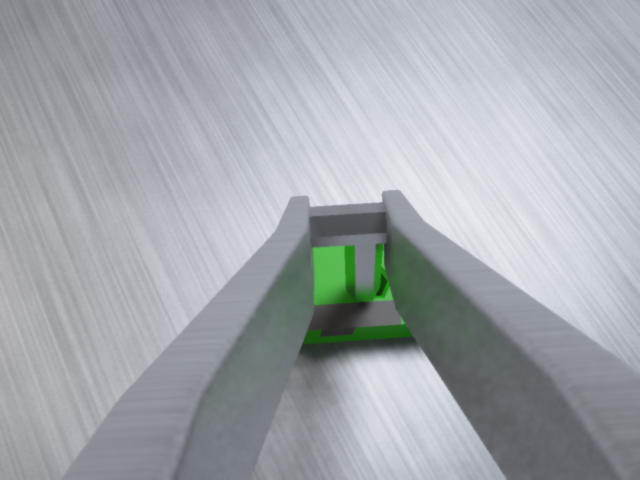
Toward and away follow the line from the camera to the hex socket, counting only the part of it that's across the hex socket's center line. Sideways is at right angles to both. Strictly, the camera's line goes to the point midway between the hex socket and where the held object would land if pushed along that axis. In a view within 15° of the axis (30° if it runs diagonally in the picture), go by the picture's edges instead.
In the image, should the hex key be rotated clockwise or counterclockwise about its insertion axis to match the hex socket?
counterclockwise

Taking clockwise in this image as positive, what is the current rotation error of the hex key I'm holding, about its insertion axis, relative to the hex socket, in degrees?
+3°

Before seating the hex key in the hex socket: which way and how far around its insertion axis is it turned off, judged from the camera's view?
clockwise 3°

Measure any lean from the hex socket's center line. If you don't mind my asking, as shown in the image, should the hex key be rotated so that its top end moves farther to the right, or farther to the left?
Its top end should move 8° farther to the right.

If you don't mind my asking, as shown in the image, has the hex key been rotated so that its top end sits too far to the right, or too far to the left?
Its top end sits 8° too far to the left.

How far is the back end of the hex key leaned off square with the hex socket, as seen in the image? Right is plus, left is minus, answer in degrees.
-8°

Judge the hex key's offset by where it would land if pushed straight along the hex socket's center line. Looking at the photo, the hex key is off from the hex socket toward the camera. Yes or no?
Yes

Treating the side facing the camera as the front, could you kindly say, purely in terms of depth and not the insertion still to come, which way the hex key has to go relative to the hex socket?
Toward the back

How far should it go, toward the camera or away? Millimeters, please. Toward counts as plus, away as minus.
-4.3 mm

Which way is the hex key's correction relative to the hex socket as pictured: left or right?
Right

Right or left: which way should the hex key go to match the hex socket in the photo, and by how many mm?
Right, 1.4 mm
